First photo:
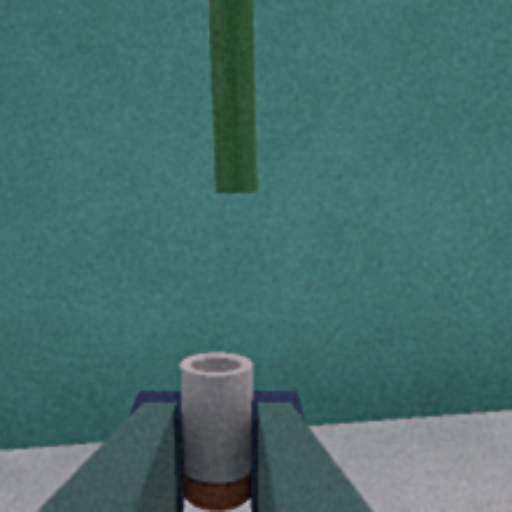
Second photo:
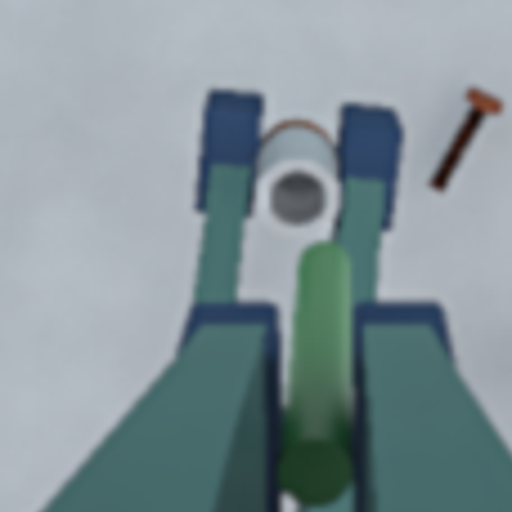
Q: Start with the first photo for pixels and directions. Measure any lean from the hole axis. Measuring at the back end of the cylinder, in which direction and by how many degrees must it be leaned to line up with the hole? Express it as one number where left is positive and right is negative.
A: -2°
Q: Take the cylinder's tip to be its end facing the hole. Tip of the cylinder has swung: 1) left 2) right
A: 2
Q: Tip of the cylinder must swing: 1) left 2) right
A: 1
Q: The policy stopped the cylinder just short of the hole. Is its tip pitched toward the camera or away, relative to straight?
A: Its tip is pitched toward the camera.
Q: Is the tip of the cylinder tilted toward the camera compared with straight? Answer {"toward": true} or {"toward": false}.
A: {"toward": true}
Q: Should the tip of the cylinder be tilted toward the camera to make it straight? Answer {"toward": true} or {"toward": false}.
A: {"toward": false}
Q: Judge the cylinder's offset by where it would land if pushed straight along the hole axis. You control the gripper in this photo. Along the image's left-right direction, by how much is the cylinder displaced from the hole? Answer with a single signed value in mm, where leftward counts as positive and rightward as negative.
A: -3.1 mm
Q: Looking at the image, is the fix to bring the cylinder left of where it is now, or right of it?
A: The fix is to bring it left.
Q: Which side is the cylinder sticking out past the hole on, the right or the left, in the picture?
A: right
